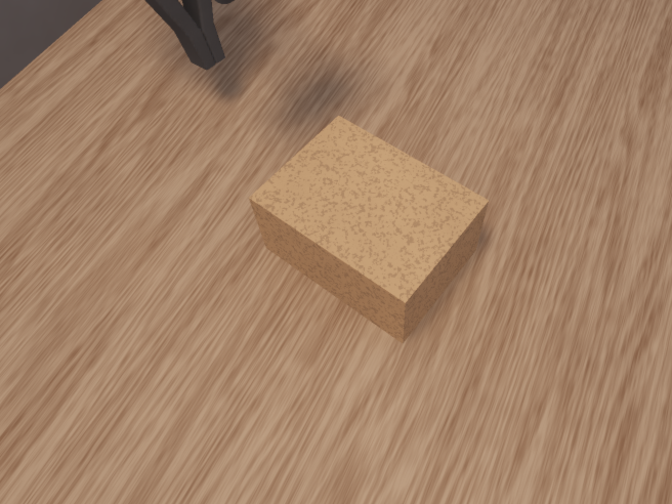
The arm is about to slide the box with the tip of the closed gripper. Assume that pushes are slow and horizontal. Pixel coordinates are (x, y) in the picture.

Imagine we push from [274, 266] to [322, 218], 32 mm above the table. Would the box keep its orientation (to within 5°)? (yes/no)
no
